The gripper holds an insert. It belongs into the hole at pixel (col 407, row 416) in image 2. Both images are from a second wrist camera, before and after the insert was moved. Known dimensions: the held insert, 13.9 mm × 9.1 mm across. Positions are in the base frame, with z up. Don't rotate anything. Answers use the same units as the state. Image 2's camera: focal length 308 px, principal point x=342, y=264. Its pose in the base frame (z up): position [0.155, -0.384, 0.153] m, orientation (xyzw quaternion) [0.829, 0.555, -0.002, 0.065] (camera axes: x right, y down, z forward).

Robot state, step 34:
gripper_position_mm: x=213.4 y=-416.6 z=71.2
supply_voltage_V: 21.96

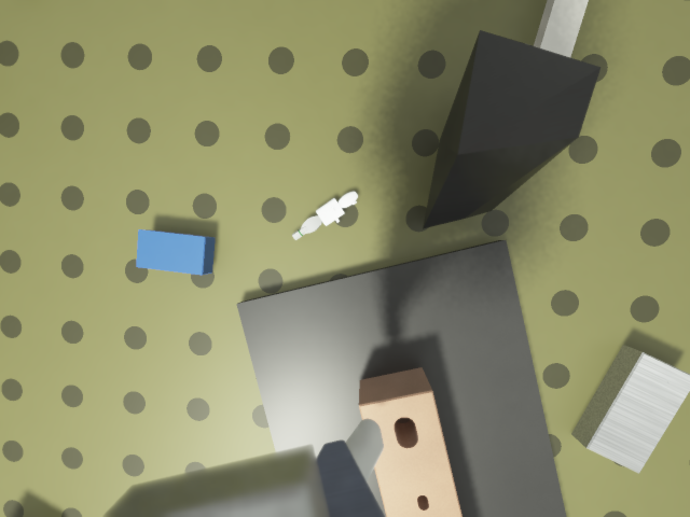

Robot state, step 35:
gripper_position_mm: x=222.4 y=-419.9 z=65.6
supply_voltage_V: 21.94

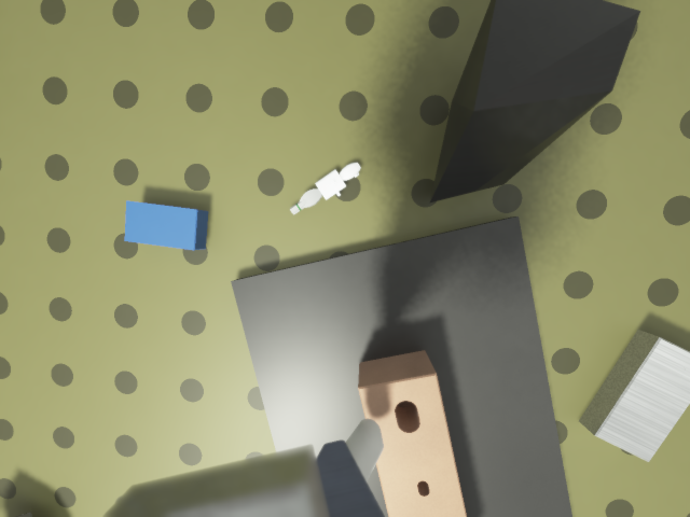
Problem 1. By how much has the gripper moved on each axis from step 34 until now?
x=9.0 y=-3.3 z=-5.6

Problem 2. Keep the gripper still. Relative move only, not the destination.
x=0.0 y=0.0 z=0.0

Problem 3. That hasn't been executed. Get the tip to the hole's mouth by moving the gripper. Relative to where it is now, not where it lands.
x=3.5 y=14.5 z=-9.6
